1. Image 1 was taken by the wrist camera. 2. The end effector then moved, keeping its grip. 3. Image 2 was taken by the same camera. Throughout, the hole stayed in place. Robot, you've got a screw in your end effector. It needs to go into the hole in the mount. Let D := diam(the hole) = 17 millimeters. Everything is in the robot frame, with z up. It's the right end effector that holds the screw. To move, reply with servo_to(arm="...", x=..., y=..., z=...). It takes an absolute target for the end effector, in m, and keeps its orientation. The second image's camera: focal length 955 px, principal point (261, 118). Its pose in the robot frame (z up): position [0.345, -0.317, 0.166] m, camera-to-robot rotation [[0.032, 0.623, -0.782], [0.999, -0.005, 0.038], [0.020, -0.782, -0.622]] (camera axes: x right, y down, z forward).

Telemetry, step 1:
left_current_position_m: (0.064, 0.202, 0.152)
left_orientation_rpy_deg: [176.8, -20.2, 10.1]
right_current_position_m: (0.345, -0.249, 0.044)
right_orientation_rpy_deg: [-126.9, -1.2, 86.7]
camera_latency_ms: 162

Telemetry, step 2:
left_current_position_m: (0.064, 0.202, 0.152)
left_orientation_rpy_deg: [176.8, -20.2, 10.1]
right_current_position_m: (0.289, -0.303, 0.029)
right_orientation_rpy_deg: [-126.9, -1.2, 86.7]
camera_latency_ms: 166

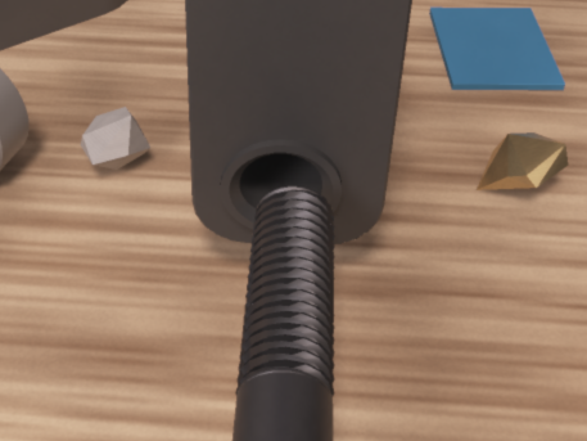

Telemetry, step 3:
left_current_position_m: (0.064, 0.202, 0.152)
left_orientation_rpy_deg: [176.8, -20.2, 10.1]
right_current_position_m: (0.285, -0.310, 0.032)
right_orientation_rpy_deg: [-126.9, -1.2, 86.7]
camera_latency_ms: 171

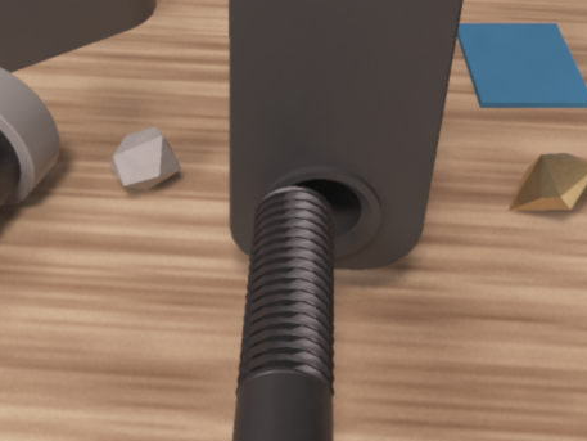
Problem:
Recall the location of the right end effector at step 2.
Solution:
(0.289, -0.303, 0.029)
